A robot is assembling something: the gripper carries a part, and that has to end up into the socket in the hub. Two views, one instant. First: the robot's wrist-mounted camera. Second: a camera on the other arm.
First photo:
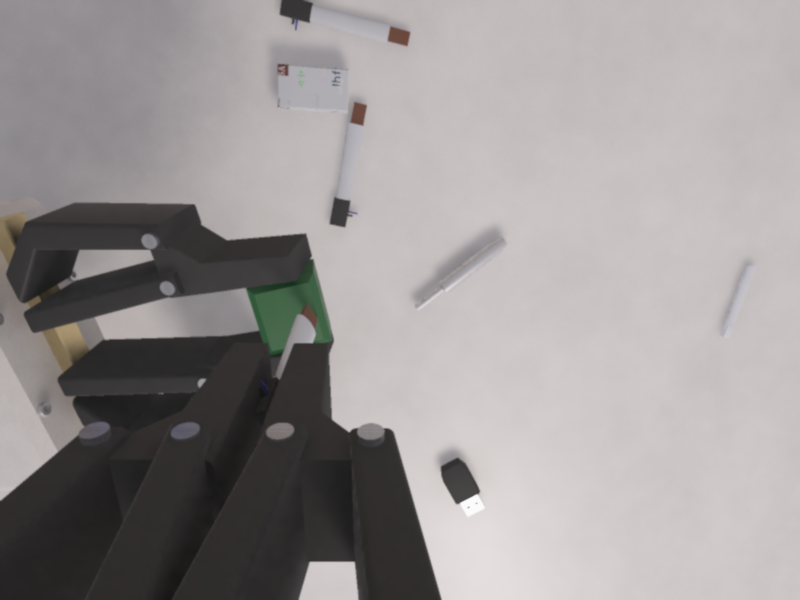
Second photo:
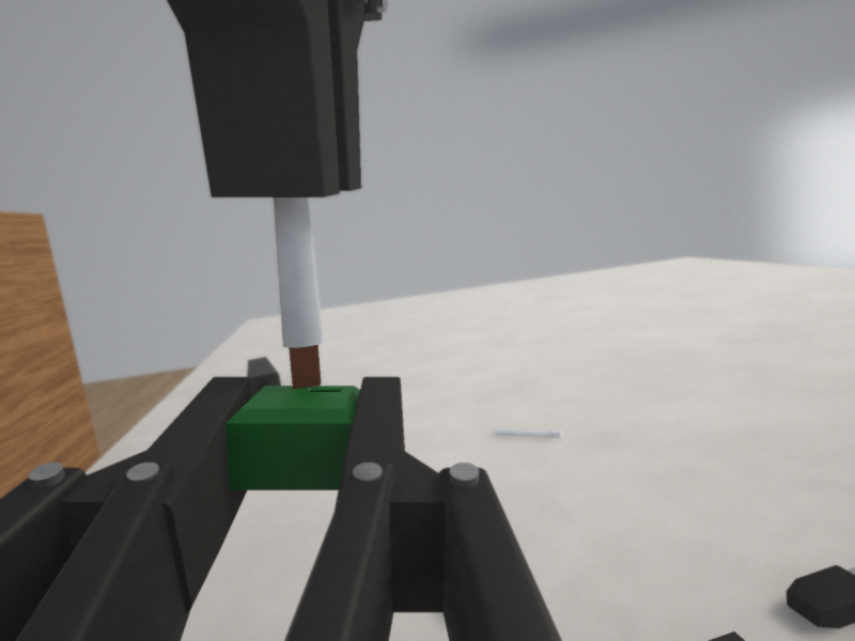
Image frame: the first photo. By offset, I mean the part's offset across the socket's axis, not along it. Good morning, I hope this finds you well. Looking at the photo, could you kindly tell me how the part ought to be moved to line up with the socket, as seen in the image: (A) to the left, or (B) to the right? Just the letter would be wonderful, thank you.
A

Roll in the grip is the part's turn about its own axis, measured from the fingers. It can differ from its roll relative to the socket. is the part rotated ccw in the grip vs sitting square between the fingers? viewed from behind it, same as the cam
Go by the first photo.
yes

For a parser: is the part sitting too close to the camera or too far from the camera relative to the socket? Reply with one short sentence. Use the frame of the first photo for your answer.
It is too close to the camera.

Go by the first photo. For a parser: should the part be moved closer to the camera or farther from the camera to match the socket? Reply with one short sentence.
It should be moved farther from the camera.

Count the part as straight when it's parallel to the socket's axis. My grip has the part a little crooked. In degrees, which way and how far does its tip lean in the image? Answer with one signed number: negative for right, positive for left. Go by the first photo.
-8°

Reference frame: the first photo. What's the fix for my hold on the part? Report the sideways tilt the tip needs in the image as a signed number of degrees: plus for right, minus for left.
-8°

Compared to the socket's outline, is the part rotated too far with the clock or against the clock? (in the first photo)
against

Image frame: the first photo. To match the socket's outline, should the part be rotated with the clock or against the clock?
with

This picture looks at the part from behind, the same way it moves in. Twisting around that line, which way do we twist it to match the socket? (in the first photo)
Clockwise.
